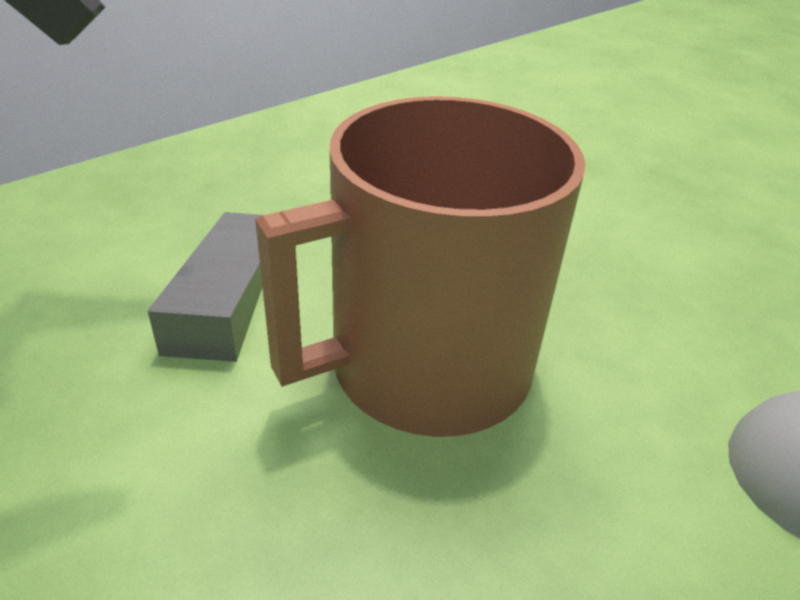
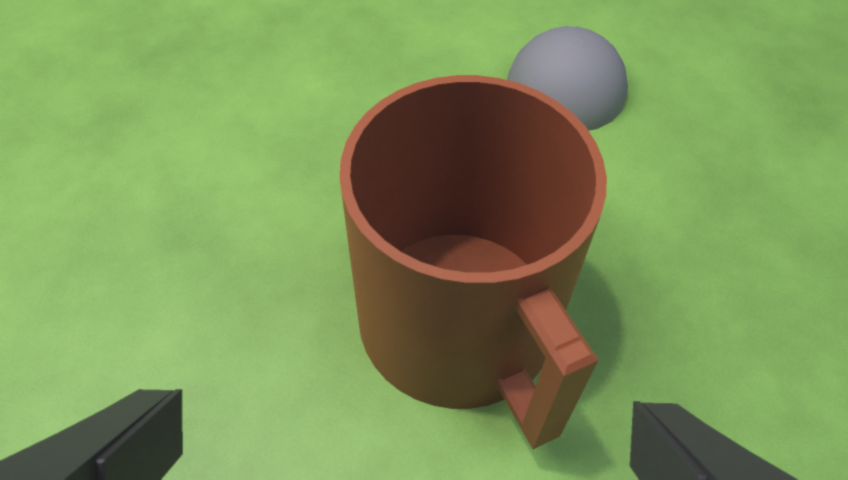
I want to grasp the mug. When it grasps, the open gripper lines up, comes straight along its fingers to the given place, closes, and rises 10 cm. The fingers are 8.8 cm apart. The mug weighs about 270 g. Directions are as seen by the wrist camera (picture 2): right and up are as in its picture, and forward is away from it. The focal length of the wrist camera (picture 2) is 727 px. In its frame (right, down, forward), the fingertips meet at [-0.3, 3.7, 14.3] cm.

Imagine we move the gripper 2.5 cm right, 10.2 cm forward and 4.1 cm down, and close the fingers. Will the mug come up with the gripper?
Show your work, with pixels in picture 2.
Open fingertips: [358, 467] and [618, 474]
Their height above the table: 3.9 cm
Way in: clear.
Between the pads: nothing. They close 1.3 cm to the side of it.
Answer: No

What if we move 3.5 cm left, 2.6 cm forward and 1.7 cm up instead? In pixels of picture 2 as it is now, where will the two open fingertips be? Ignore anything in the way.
[71, 321] and [449, 331]

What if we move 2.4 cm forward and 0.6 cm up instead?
[217, 370] and [601, 380]

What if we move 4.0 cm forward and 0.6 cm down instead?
[235, 405] and [586, 414]
